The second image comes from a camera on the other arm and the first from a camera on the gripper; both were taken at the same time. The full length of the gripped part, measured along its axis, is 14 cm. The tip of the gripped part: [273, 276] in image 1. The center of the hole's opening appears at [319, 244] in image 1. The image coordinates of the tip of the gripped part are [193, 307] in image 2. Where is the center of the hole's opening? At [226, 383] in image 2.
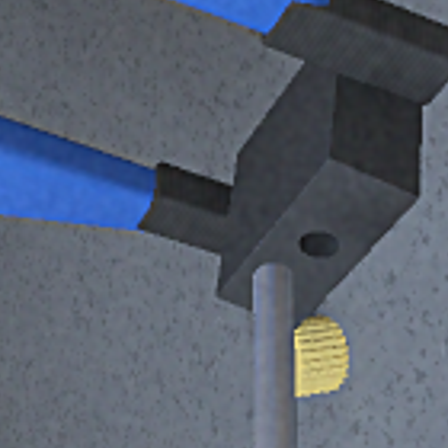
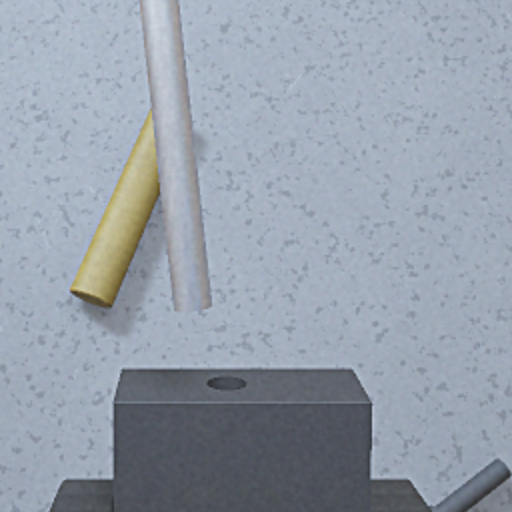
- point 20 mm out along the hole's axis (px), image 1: [309, 348]
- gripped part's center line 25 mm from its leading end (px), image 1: [275, 416]
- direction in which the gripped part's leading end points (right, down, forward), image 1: [0.03, -0.71, 0.70]
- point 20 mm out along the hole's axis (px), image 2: [227, 256]
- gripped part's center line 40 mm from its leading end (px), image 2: [162, 27]
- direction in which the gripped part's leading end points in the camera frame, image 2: [0.11, 0.99, 0.04]
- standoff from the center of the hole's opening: 14.5 mm
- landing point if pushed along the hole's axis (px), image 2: [193, 405]
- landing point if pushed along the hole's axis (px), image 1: [282, 202]
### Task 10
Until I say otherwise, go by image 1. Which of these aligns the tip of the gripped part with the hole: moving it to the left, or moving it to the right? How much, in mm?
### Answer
right, 6.2 mm
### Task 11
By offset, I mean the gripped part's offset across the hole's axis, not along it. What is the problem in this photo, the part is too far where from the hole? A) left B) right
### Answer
A
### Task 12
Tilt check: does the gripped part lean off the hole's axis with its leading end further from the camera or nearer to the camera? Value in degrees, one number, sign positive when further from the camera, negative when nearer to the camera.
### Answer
4
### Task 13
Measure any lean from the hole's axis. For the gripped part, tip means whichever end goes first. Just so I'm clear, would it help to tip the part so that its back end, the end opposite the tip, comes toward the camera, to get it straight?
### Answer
No
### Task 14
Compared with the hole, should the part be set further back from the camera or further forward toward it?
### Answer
Further back
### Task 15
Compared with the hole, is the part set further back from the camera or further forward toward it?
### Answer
Further forward
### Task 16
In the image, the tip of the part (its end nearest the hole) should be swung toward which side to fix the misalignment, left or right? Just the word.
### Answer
right
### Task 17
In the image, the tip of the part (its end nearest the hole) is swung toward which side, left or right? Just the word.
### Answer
left
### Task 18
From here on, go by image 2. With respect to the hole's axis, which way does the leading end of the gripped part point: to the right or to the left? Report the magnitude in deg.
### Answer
right, 6 degrees
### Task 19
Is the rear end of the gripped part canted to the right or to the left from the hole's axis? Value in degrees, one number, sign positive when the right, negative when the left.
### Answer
-6
